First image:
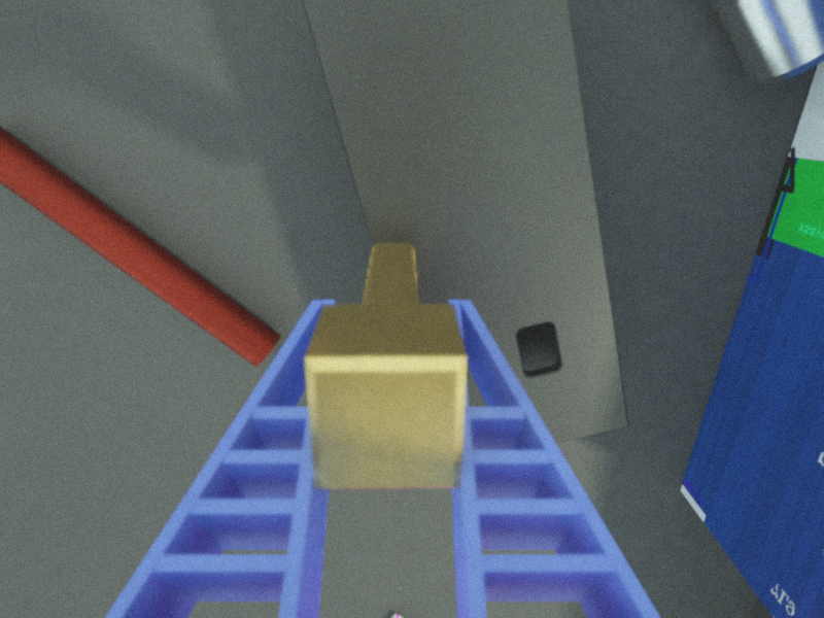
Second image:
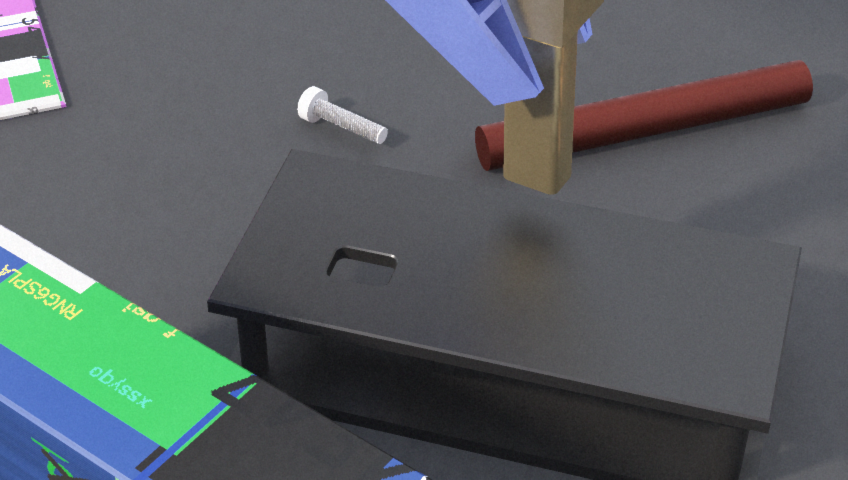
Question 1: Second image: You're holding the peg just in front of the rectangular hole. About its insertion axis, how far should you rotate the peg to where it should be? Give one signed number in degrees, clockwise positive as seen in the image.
-14°
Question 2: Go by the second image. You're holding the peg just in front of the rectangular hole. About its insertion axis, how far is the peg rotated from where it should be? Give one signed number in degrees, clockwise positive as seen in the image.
+14°
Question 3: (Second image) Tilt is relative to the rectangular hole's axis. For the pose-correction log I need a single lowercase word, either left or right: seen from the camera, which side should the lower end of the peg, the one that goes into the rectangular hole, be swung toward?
left
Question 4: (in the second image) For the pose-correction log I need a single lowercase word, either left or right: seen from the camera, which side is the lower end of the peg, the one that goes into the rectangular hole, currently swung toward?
right
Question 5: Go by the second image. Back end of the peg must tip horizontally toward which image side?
Right
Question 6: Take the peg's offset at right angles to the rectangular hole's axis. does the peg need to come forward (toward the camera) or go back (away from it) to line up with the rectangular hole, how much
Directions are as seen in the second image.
forward, 17.0 mm
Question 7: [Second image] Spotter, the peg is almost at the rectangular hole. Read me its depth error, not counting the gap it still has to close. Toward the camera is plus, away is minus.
-17.0 mm
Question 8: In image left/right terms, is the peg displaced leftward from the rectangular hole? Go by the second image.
No
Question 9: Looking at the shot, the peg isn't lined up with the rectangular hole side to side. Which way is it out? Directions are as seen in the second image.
Right
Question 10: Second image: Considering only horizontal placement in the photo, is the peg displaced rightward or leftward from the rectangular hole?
It's displaced rightward.
